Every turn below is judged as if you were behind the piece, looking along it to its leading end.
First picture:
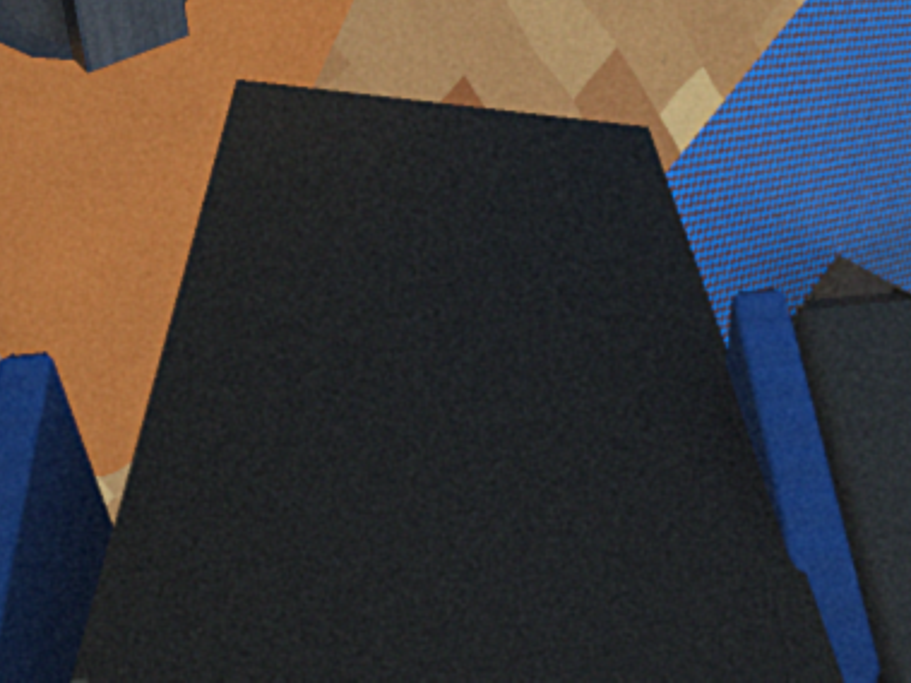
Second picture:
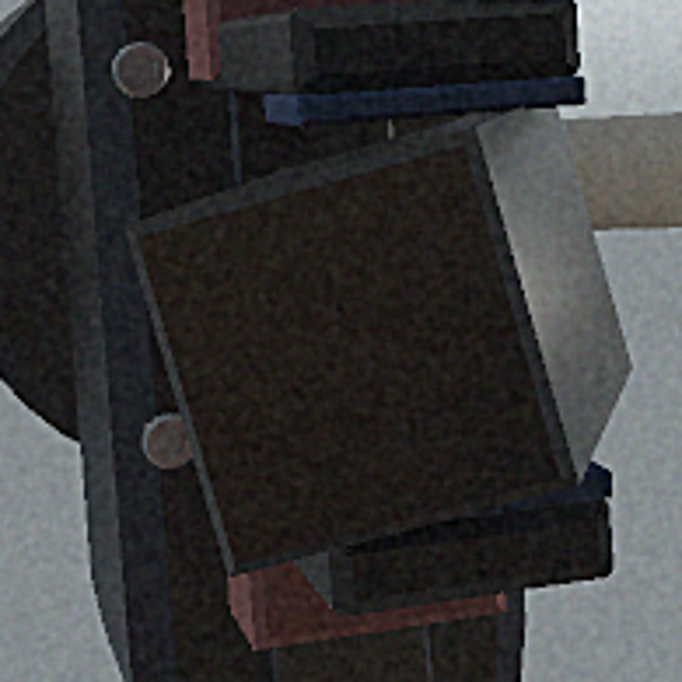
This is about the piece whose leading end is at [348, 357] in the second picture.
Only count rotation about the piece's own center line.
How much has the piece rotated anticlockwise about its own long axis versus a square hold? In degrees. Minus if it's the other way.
-12
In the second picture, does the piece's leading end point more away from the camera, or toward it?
toward
